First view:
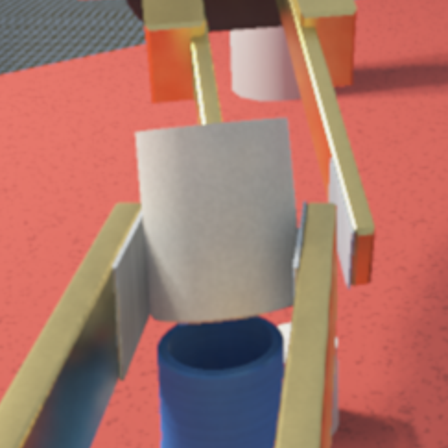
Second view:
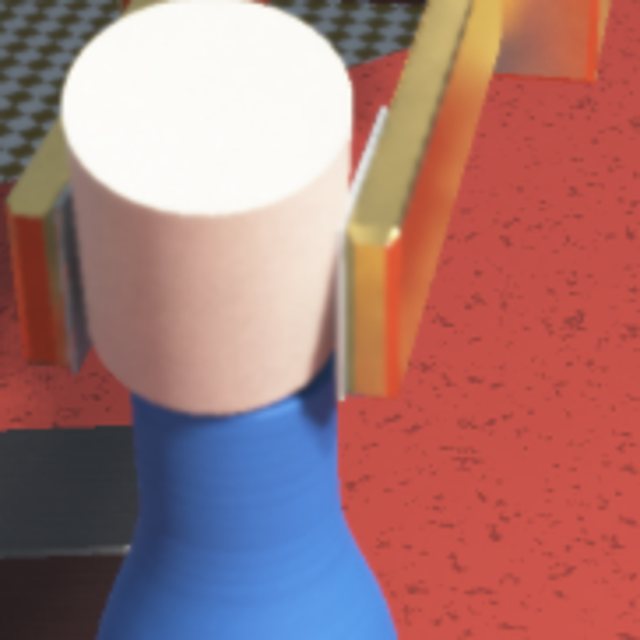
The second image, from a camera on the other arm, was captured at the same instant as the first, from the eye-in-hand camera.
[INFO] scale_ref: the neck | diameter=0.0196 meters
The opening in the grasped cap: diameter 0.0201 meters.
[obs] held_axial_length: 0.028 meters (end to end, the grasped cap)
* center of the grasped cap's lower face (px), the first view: (228, 307)
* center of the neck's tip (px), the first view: (220, 341)
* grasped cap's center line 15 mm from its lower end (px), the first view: (220, 209)
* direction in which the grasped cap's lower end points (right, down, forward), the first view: [0.10, 0.99, -0.09]
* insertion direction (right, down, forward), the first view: [0.00, 0.97, 0.25]
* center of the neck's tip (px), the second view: (232, 356)
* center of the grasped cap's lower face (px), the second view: (214, 310)
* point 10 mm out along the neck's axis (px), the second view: (228, 265)
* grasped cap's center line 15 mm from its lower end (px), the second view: (211, 205)
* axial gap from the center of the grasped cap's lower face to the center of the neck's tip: 0.005 m
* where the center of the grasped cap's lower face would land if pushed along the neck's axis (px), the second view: (217, 359)
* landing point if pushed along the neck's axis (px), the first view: (229, 339)

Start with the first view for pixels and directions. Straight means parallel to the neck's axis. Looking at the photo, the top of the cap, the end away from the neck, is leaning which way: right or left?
left

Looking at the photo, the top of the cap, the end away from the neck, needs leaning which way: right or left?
right

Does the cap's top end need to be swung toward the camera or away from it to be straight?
The top end needs to be swung toward the camera.

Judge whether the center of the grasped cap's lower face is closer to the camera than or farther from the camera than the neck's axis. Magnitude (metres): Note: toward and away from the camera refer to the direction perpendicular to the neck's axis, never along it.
0.000 m

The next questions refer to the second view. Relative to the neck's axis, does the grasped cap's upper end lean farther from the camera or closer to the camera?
closer

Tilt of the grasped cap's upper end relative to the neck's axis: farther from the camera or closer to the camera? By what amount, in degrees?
20.3 degrees closer
